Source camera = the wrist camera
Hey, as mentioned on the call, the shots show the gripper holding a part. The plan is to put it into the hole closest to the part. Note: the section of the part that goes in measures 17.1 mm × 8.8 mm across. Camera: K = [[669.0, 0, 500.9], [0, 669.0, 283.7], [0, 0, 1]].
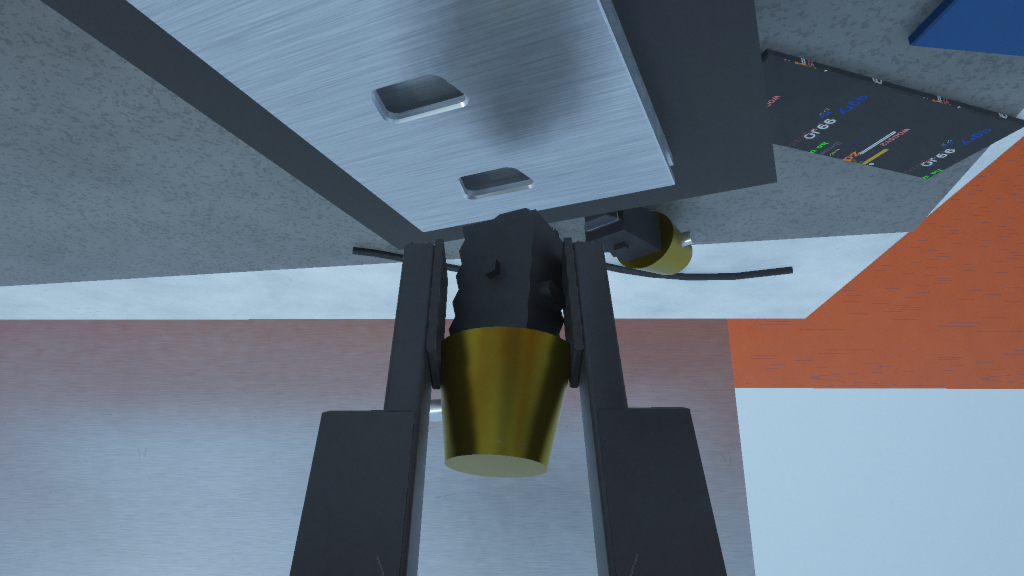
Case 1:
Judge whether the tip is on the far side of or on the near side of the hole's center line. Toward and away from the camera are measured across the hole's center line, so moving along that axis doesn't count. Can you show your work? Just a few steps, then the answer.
Tip at (517, 216), hole at (492, 183)
Gap along the axis ≈ 11.0 mm
Pushed straight in, it lands at (517, 178)
Its miss has a component of 5.7 px to the near side
Scale that way ≈ 1.96 px/mm
Offset = 5.7 / 1.96 = 2.9 mm
Answer: near side

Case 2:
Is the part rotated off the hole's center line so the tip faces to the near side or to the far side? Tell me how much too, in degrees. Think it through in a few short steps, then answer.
If it were straight, the part would be seen about 63° from end-on
It's seen about 56° from end-on
Its tail end leans 63 - 56 = 7° to the near side, so its tip points to the far side
Answer: 7° to the far side

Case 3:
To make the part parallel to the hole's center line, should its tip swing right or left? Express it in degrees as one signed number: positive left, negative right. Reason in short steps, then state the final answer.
Tip at (517, 216)
50 mm back along its center line: (500, 411)
If it were straight, that would be at (515, 419)
The difference has a component of 15.6 px left
At about 4.59 px/mm, that's 15.6 / 4.59 = 3.4 mm
Its tail end leans asin(3.4 / 50) = 4° that way, so its tip points right
Answer: +4

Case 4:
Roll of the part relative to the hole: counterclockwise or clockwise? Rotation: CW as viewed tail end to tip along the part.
counterclockwise

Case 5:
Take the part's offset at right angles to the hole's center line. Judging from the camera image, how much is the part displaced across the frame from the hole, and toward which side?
6.3 mm toward the right
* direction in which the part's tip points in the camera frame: [0.08, -0.88, 0.47]
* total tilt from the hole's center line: 8°
